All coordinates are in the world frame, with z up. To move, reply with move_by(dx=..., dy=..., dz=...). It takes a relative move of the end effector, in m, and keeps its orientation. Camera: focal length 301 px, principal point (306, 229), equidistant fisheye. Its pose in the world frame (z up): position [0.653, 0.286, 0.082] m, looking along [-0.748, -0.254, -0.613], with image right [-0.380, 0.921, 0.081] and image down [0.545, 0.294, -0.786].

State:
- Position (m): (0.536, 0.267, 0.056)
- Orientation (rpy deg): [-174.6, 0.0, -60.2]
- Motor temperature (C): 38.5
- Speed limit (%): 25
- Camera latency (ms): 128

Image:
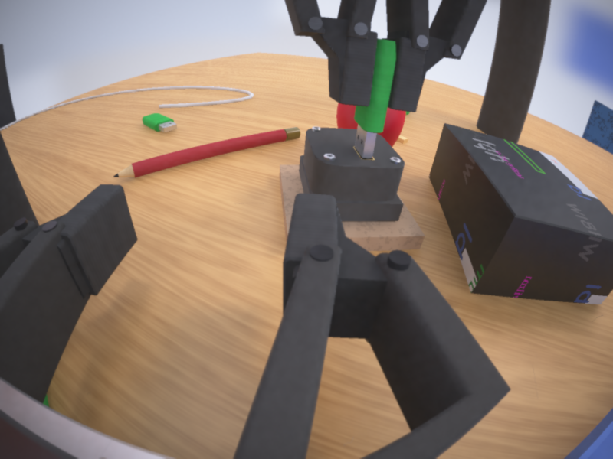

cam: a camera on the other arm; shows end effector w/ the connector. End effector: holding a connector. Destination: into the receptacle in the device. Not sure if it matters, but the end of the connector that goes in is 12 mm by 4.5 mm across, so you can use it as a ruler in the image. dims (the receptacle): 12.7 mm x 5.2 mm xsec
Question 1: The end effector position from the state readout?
(0.536, 0.267, 0.056)

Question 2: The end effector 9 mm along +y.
move_by(dx=0.000, dy=0.009, dz=0.000)

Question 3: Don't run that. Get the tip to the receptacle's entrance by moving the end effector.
move_by(dx=0.000, dy=0.000, dz=0.000)

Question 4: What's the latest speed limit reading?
25%
